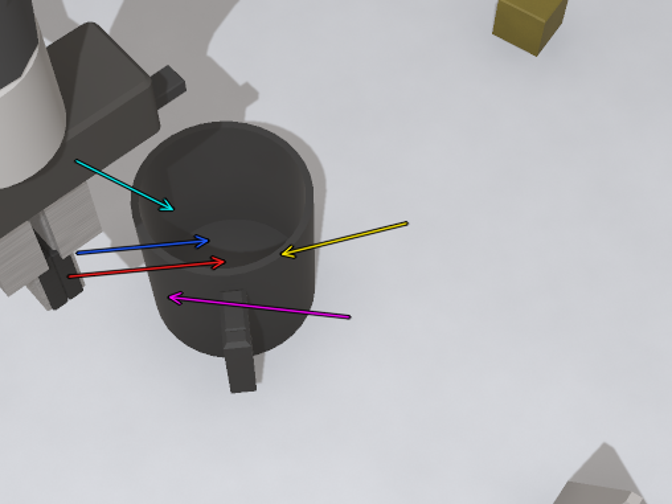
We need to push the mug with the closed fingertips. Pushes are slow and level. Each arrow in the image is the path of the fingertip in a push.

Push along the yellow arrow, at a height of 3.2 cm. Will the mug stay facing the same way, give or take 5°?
Yes.
